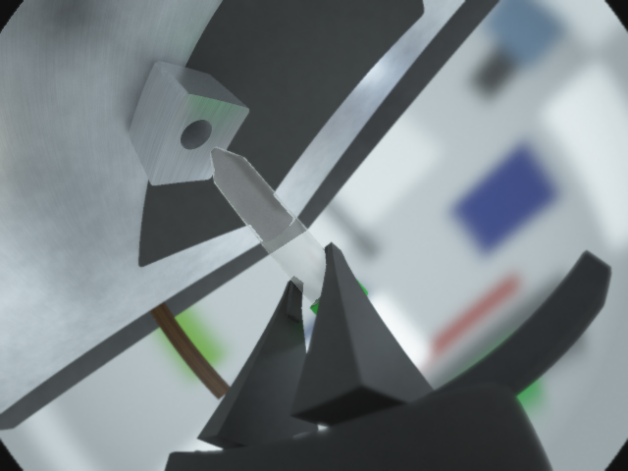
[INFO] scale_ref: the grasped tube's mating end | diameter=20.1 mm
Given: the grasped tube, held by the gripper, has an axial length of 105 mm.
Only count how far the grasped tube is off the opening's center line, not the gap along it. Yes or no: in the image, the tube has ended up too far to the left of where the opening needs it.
No

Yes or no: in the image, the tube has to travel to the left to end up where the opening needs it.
Yes
